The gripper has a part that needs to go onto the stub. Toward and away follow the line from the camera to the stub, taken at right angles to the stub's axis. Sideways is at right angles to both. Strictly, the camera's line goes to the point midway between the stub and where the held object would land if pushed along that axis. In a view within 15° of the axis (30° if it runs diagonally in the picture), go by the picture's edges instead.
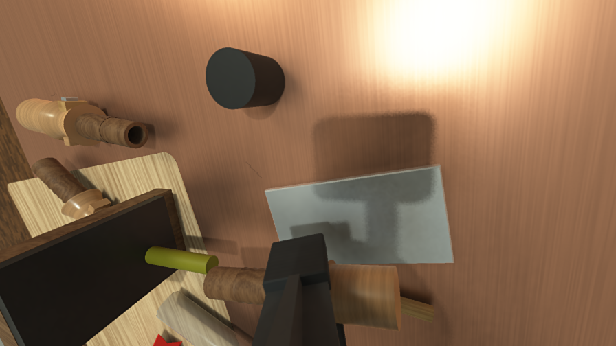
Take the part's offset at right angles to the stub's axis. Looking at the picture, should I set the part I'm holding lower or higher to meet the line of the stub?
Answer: higher
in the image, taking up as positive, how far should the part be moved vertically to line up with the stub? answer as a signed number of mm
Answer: +7.9 mm
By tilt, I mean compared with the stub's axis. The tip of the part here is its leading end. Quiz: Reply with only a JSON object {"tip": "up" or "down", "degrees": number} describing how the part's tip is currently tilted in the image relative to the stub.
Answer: {"tip": "down", "degrees": 4.9}
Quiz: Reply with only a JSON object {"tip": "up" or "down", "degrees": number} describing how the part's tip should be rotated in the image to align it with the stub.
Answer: {"tip": "up", "degrees": 4.9}
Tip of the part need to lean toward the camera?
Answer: Yes
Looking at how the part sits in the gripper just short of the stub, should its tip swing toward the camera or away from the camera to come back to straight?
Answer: Its tip should swing 5.4° toward the camera.
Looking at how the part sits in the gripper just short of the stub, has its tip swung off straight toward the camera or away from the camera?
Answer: Its tip has swung 5.4° away from the camera.
